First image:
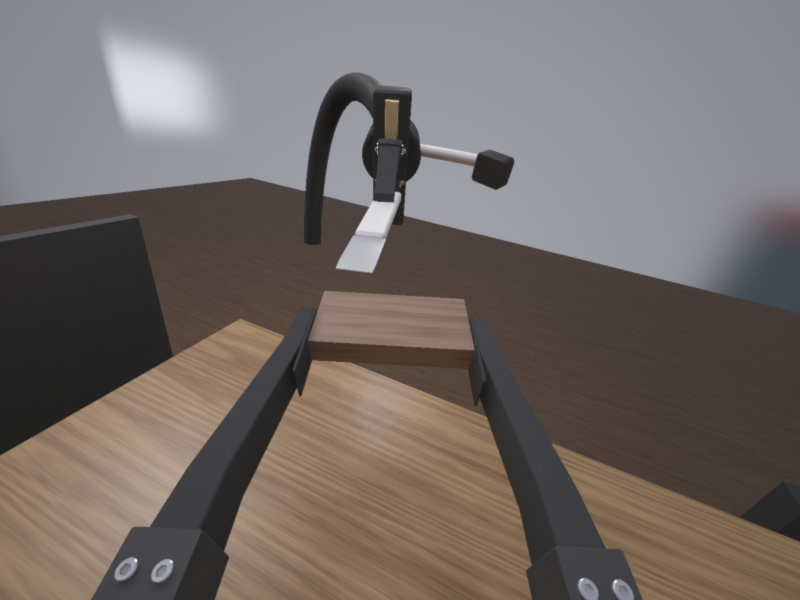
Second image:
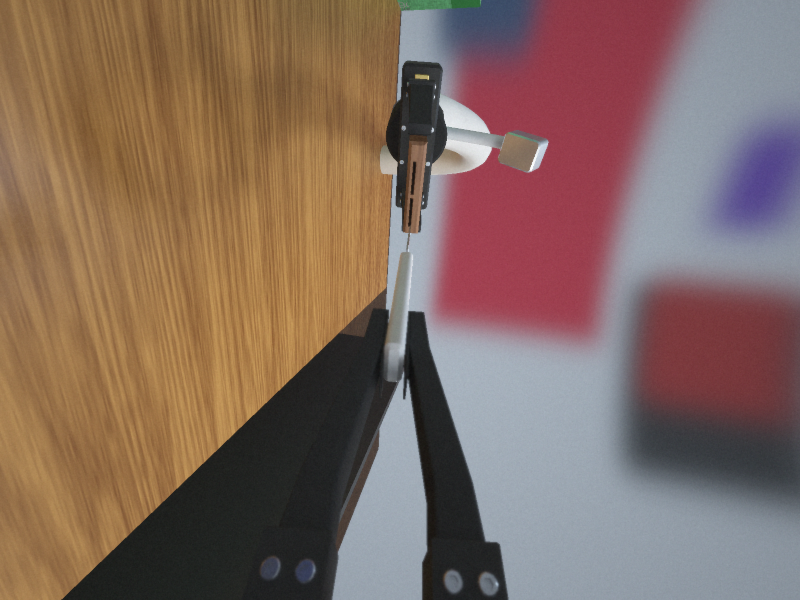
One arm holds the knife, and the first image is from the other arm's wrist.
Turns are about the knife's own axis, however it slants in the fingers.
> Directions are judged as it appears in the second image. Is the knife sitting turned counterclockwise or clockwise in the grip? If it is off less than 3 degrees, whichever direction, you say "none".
none
